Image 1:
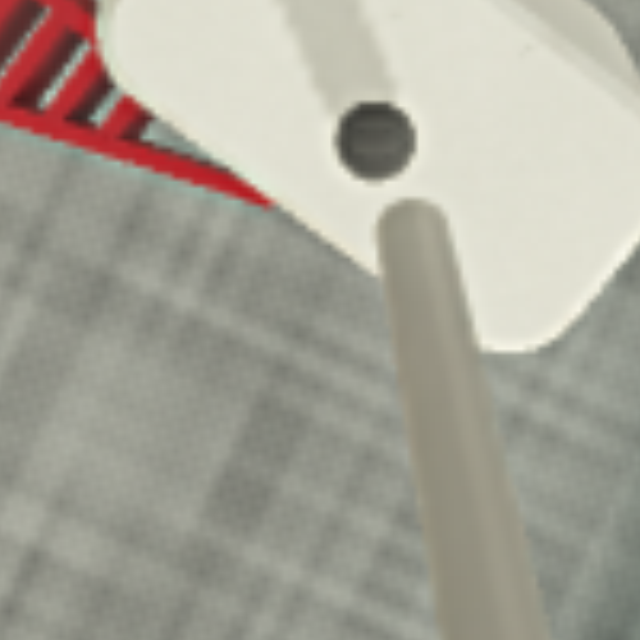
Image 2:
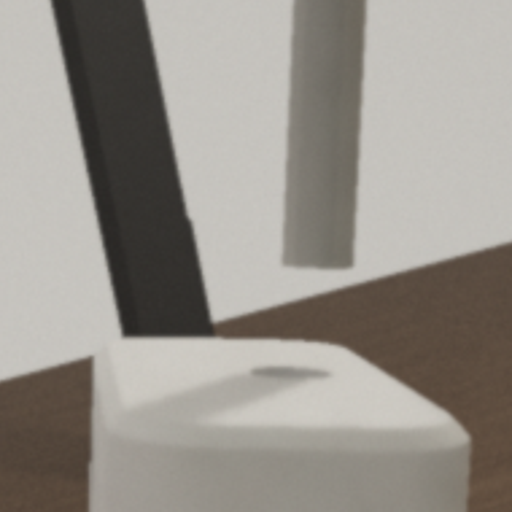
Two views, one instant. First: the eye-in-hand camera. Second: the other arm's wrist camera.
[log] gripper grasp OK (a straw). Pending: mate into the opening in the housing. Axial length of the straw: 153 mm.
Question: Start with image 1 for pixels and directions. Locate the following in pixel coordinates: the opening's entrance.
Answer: (375, 141)

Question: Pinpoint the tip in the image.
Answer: (412, 234)

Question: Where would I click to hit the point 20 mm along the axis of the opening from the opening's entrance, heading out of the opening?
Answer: (388, 213)

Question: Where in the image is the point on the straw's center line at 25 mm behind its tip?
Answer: (433, 339)

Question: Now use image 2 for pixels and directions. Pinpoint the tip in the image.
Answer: (317, 266)

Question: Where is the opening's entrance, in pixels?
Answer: (291, 372)

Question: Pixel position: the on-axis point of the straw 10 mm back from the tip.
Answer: (323, 129)

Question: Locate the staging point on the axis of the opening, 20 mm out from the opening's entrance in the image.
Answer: (303, 87)

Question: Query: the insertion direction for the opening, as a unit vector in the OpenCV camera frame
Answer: [-0.03, 0.99, 0.13]

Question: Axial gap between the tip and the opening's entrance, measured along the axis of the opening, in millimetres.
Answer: 7.3 mm

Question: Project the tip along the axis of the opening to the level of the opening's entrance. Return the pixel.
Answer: (313, 363)

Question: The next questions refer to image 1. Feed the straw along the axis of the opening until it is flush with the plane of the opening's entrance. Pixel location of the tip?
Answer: (407, 207)

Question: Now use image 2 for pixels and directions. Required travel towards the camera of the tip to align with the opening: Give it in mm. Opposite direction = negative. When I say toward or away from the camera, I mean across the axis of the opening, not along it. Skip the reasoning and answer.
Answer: 5.1

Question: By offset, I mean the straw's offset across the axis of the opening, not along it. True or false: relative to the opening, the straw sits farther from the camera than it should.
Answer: True

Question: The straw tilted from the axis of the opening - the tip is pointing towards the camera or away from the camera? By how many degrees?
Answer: 0°

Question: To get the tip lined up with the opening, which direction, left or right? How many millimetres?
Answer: 1.6 mm left

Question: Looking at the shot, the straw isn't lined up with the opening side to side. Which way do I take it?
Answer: Left

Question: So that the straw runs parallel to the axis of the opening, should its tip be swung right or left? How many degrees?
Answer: 0°

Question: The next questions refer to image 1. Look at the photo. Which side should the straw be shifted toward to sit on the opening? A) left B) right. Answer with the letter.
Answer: A

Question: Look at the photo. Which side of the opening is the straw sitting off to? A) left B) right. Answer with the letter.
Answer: B
